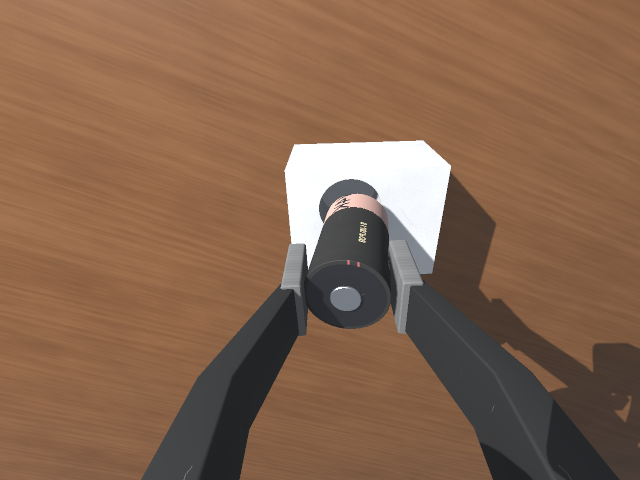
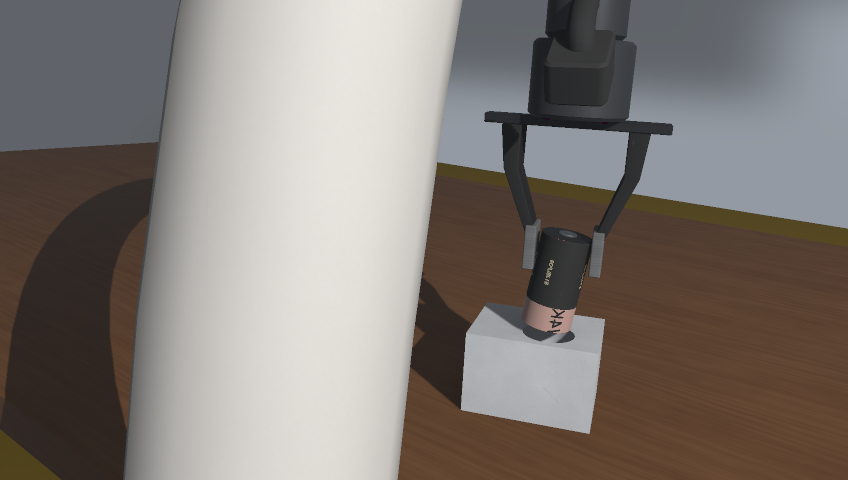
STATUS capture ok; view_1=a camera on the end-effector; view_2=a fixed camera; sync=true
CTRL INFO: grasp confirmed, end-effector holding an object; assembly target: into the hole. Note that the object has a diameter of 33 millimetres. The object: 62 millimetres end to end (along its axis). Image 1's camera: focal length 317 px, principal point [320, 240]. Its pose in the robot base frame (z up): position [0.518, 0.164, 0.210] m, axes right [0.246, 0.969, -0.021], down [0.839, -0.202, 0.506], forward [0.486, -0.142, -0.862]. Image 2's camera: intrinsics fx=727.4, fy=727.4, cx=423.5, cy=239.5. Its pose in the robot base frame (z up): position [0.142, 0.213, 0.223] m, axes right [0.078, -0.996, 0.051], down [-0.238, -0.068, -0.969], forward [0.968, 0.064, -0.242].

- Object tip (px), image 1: [356, 222]
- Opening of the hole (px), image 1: [350, 208]
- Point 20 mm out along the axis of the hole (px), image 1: [352, 226]
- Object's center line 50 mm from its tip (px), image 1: [348, 279]
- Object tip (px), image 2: [545, 322]
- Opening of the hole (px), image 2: [548, 333]
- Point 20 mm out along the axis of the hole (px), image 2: [551, 304]
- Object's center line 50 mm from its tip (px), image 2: [563, 251]
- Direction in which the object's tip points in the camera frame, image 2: [-0.19, 0.94, 0.28]
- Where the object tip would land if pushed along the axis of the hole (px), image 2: [544, 329]
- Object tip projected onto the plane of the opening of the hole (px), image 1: [356, 218]

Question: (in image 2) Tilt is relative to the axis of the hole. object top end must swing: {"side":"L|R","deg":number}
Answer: {"side":"L","deg":8.3}

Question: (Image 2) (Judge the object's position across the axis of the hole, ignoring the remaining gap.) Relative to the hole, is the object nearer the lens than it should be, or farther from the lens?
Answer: Farther

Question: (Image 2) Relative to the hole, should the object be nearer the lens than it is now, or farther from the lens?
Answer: Nearer

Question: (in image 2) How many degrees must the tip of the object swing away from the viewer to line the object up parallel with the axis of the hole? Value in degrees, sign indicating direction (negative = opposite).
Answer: -0.7
